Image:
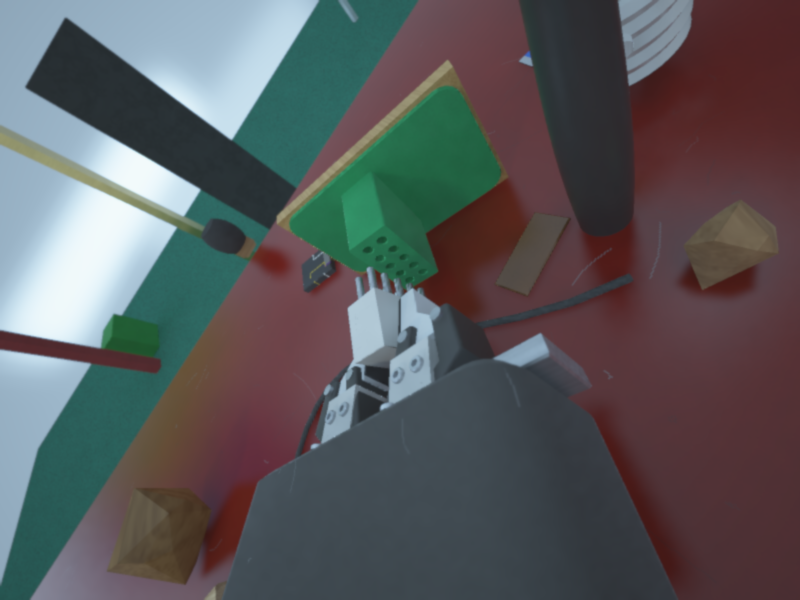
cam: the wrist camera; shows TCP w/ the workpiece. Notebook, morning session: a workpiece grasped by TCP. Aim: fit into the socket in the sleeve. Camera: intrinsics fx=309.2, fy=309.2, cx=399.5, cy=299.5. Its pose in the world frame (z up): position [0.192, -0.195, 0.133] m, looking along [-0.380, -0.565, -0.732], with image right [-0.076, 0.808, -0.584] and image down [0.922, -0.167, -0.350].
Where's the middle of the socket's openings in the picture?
(397, 262)
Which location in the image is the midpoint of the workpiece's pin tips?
(391, 284)
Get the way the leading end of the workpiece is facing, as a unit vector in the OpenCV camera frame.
[-0.19, -0.84, 0.51]
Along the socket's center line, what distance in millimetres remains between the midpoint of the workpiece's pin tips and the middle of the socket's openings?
8.0 mm
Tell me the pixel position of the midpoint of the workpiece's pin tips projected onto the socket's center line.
(400, 275)
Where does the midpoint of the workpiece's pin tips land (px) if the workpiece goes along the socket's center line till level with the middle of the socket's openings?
(388, 271)
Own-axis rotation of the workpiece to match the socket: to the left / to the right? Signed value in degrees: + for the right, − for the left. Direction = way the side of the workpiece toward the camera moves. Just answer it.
10
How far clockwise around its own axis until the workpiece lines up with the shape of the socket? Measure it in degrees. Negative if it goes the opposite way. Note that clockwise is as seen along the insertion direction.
10
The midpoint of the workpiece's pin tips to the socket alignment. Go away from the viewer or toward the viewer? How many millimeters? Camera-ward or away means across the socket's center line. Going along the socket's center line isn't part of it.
5.1 mm toward
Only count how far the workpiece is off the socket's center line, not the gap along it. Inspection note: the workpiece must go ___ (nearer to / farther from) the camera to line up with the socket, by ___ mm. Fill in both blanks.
Nearer to, 5.1 mm
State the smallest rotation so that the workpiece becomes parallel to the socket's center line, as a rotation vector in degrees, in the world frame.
[1, -2, 2]
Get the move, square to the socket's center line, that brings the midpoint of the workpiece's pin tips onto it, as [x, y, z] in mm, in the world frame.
[-2.3, 6.6, 2.0]
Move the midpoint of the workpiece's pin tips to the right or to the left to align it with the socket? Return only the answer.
Right
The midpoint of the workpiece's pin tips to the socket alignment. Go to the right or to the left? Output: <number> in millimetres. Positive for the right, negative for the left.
5.1
